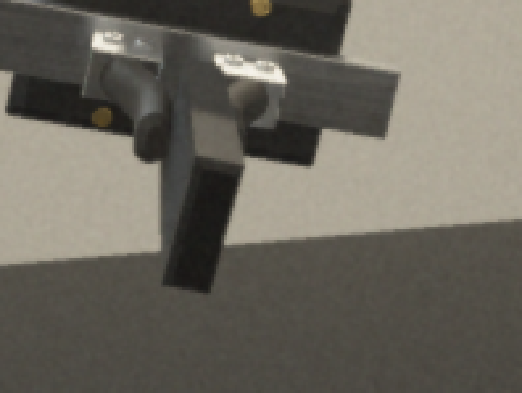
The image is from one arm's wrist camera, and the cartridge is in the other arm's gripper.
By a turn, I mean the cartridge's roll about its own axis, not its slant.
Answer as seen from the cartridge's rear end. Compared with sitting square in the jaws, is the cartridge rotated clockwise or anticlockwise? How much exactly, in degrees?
Anticlockwise, 2 deg
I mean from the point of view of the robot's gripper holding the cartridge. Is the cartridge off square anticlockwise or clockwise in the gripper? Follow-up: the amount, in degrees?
Anticlockwise, 2 deg
